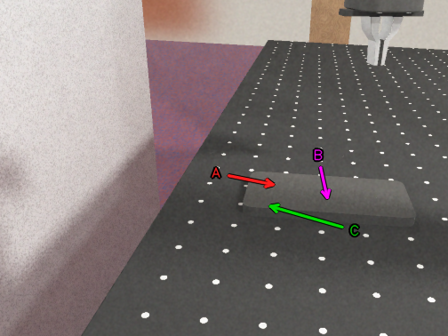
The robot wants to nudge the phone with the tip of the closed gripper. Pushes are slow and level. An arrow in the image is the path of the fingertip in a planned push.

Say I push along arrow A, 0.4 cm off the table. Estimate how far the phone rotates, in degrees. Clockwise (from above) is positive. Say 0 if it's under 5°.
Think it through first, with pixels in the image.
The push goes from [228, 175] to [273, 184].
In the image, it goes mostly right.
The center of mass is at [327, 197].
The push's line passes through the center of mass.
Pushing right, through the center of mass, slides it with almost no turn.
Answer: 0
